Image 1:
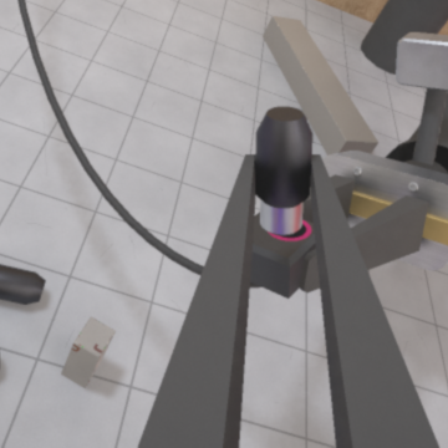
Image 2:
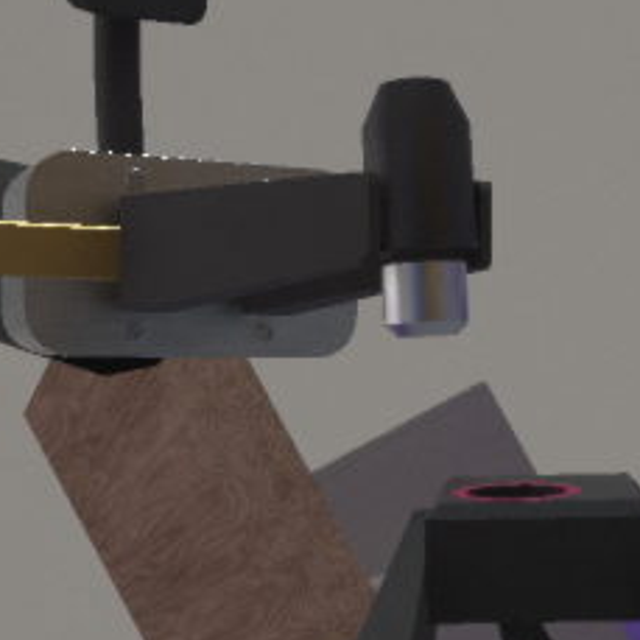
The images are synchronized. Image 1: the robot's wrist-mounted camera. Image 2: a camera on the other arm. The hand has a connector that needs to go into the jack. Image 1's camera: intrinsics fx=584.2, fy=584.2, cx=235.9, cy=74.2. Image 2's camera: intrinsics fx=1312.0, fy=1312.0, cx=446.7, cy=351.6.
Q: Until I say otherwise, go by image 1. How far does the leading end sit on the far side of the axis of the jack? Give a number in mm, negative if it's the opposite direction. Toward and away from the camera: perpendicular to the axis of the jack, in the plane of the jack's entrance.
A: -35
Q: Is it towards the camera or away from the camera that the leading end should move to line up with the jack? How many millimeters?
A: away, 35 mm
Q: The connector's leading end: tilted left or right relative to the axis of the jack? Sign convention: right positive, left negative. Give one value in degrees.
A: 0
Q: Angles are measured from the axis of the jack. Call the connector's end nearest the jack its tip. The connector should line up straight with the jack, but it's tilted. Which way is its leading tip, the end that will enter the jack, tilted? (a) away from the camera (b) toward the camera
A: a
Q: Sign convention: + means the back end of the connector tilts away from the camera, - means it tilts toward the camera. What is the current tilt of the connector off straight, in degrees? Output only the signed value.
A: -3
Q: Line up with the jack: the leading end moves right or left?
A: right
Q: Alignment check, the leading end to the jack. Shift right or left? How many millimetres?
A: right, 3 mm
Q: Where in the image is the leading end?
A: (280, 227)
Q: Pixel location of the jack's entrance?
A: (288, 228)
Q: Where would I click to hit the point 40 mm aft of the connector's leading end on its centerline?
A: (284, 119)
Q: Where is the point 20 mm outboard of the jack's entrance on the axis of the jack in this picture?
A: (290, 184)
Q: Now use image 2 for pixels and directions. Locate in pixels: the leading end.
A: (427, 336)
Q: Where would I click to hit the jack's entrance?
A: (516, 491)
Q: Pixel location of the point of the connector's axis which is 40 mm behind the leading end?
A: (414, 97)
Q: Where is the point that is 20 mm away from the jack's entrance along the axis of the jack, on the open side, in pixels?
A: (512, 350)
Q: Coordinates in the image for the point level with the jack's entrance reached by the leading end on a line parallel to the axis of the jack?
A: (431, 466)
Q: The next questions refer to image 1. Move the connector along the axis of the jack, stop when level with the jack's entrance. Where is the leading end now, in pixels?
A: (278, 281)
